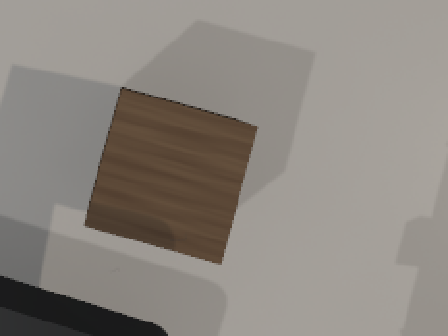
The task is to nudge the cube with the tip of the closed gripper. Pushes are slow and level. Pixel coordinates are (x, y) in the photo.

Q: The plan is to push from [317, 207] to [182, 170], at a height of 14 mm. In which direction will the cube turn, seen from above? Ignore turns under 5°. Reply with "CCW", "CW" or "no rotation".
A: no rotation
